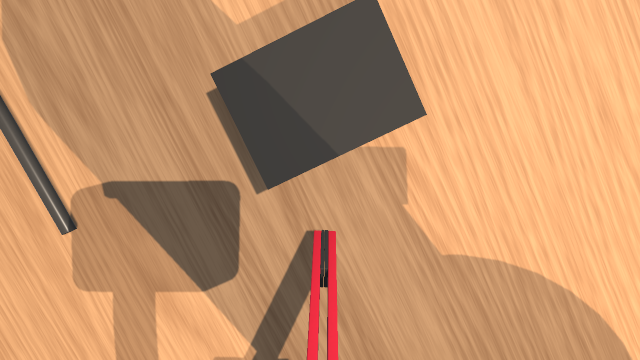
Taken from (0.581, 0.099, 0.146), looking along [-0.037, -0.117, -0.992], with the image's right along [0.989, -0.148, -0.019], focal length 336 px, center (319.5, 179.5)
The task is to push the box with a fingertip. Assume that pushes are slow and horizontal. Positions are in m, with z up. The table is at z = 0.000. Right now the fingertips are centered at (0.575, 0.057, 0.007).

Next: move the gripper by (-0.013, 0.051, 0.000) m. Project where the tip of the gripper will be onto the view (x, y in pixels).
(275, 123)

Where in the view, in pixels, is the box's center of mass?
(319, 97)

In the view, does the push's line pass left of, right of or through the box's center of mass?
Left of it

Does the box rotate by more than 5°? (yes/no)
yes
